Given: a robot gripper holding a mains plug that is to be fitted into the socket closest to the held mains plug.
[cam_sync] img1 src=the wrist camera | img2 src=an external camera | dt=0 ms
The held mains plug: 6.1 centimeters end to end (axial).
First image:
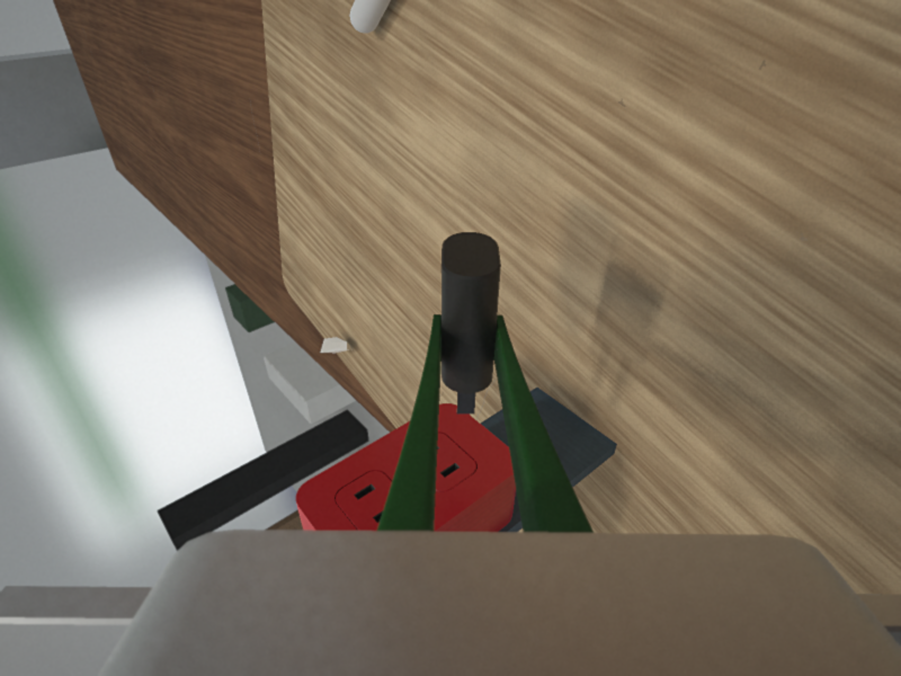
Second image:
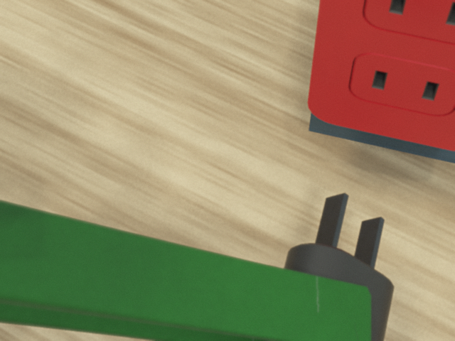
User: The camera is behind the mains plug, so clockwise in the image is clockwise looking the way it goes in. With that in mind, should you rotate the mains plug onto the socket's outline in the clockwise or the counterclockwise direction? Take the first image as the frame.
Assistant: Rotate it in the counterclockwise direction.
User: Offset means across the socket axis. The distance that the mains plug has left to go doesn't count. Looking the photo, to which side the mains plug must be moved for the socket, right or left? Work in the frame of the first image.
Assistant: Left
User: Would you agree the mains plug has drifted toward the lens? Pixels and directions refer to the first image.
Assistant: No
